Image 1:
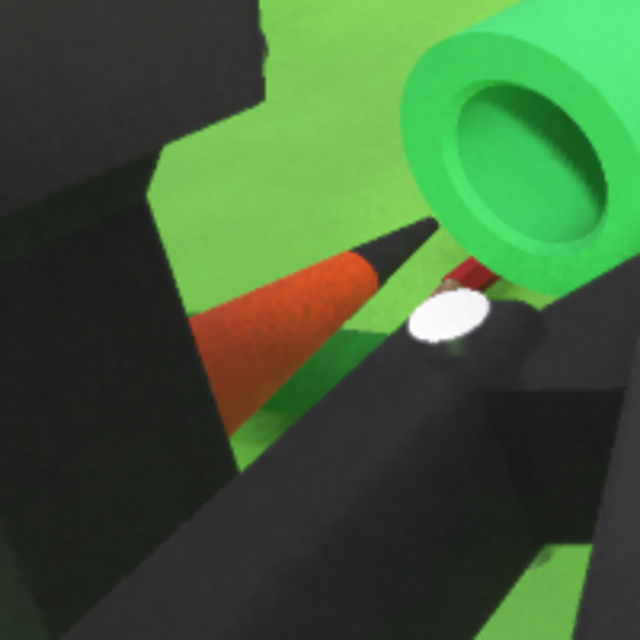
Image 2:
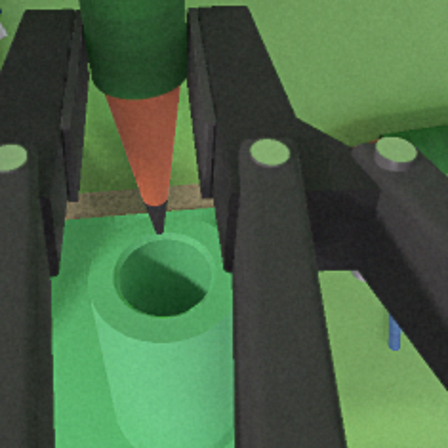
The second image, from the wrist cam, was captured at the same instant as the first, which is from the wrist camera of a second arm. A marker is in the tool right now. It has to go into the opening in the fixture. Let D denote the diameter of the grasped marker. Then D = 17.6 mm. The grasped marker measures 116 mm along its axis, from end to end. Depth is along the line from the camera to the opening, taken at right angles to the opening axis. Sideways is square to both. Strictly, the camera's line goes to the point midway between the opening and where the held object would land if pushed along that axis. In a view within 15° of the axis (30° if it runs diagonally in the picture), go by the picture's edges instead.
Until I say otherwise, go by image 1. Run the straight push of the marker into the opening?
Yes. It's lined up and straight, so slide it straight in.
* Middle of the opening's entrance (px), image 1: [523, 170]
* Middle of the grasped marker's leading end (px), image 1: [432, 223]
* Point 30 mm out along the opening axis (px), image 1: [316, 309]
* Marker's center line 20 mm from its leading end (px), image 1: [277, 327]
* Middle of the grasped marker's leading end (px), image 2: [159, 231]
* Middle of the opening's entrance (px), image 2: [164, 272]
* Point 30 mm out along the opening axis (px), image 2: [152, 174]
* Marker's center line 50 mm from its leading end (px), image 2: [135, 30]
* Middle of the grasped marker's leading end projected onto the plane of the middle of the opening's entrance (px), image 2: [164, 275]
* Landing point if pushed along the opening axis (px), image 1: [521, 164]

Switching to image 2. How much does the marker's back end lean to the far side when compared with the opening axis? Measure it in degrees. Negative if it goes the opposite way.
0.3
